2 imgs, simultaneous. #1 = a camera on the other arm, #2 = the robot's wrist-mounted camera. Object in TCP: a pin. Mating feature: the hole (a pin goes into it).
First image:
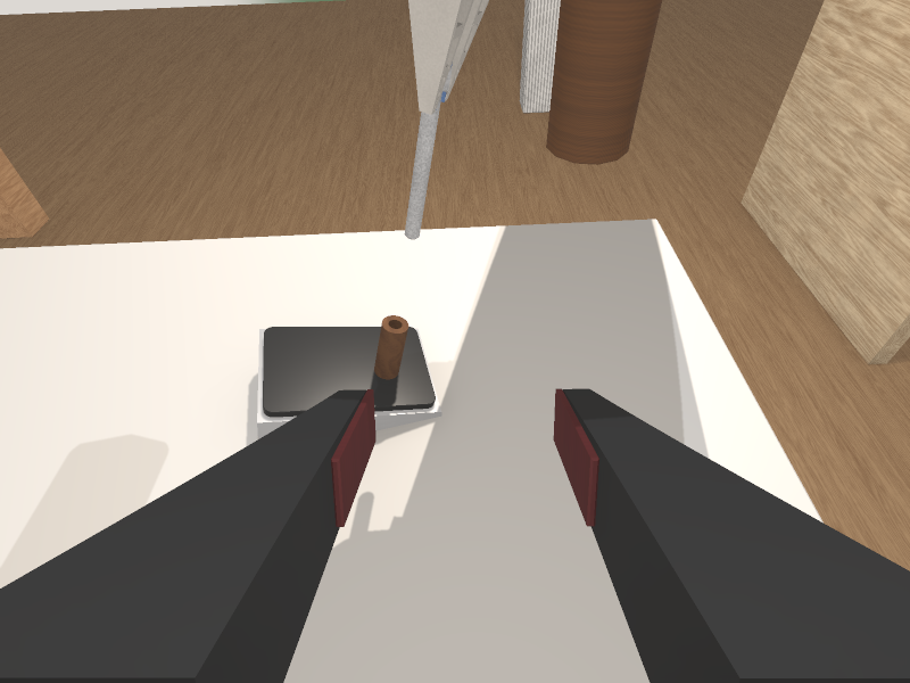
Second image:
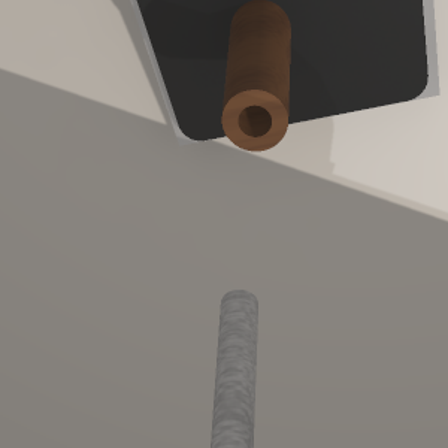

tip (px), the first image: (411, 236)
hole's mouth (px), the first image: (395, 324)
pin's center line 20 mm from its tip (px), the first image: (418, 193)
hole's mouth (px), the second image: (255, 121)
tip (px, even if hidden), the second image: (239, 301)
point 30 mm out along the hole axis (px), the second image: (248, 221)
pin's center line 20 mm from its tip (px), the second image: (235, 388)
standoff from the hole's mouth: 50.5 mm
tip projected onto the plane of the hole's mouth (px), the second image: (251, 120)
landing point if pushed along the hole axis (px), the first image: (394, 325)
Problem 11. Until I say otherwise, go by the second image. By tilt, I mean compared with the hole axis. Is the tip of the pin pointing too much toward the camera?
No
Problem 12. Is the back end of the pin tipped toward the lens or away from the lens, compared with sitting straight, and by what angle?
Toward the lens, 2°
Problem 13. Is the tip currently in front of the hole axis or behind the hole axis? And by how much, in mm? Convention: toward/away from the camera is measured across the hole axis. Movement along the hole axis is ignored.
0.2 mm in front
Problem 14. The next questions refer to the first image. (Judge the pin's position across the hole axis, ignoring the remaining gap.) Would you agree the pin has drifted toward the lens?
Yes
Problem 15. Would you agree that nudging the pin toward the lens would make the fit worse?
Yes
